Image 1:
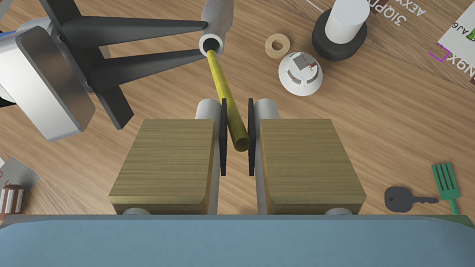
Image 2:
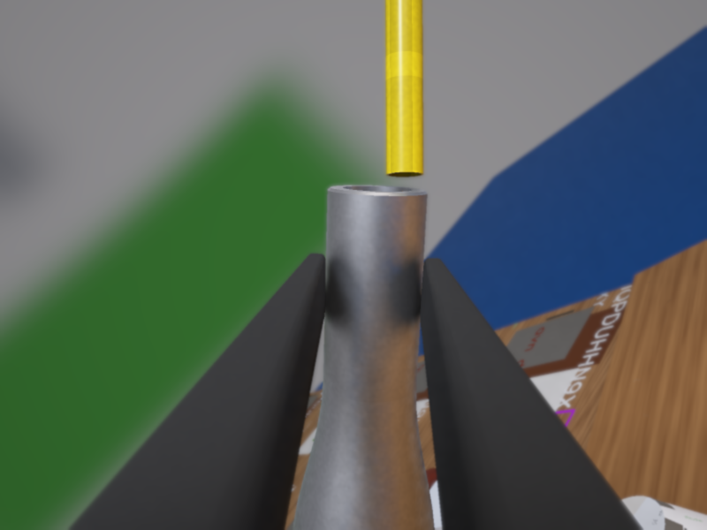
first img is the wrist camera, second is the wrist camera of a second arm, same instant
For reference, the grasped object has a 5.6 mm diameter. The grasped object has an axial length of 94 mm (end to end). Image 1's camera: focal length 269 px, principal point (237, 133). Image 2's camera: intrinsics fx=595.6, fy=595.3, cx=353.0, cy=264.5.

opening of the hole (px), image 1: (211, 46)
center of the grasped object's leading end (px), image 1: (211, 54)
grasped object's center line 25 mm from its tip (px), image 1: (216, 68)
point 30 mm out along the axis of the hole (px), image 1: (206, 68)
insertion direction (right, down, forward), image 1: [0.00, -0.62, 0.78]
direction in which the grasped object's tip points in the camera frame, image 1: [-0.18, -0.54, 0.82]
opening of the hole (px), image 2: (377, 188)
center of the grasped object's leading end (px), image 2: (404, 174)
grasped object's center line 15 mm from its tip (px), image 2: (404, 73)
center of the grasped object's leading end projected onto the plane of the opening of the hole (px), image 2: (404, 190)
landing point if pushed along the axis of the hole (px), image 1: (211, 53)
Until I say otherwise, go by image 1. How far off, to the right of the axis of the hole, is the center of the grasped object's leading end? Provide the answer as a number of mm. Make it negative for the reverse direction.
1
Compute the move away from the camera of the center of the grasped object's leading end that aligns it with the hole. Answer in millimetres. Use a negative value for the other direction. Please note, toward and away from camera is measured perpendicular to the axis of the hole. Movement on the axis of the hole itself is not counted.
-4
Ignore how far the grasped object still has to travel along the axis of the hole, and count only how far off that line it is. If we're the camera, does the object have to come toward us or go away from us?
toward us
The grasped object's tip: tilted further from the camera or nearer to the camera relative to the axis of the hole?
further
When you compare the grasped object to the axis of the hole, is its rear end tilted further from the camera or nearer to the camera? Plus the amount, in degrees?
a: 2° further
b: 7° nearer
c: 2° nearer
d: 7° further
b
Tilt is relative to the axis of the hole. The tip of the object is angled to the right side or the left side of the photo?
It is angled to the left side.
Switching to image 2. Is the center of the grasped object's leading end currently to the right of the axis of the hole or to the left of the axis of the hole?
right
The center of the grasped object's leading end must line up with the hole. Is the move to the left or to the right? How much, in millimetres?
4 mm left
